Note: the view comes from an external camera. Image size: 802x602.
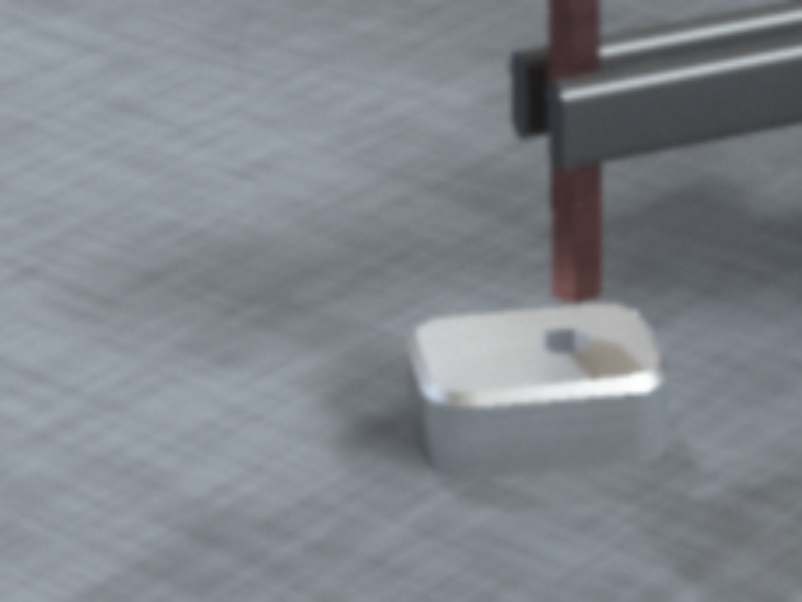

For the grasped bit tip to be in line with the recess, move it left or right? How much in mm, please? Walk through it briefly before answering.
Lower end at [577, 294], recess at [564, 341]
Gap along the axis ≈ 4.5 mm
Pushed straight in, it lands at [577, 333]
Its miss has a component of 12.8 px right
Scale that way ≈ 9.75 px/mm
Offset = 12.8 / 9.75 = 1.3 mm
So: Left, 1.3 mm

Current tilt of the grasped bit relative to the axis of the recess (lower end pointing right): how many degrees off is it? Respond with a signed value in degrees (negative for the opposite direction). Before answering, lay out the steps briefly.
Lower end at [577, 294]
30 mm back along its center line: [574, 21]
If it were straight, that would be at [575, 22]
The difference has a component of 1.3 px left
At about 10.14 px/mm, that's 1.3 / 10.14 = 0.1 mm
Its upper end leans asin(0.1 / 30) = 0° that way
So: 0

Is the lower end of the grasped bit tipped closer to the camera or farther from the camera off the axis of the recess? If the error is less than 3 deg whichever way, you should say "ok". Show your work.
Lower end at [577, 294]
30 mm back along its center line: [574, 21]
If it were straight, that would be at [575, 22]
The difference has a component of 0.7 px farther from the camera
At about 3.69 px/mm, that's 0.7 / 3.69 = 0.2 mm
Its upper end leans asin(0.2 / 30) = 0° that way
So: ok

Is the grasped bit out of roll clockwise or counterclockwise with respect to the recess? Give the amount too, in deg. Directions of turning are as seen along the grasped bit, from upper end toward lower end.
Can't tell exactly from this view: somewhere between 2 deg clockwise and 28 deg counterclockwise. A closer look or another angle would help.
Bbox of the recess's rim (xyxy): [536, 328, 593, 353]
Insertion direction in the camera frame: [0.05, 0.91, 0.41]
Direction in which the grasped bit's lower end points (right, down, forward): [0.05, 0.91, 0.41]
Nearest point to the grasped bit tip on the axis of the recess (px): [564, 301]
